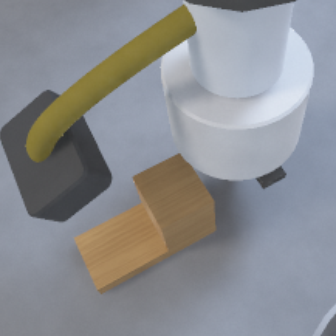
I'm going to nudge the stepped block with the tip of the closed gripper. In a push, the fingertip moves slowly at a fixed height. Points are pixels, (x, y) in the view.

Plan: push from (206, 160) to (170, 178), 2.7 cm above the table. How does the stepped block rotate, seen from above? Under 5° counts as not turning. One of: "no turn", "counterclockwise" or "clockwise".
counterclockwise
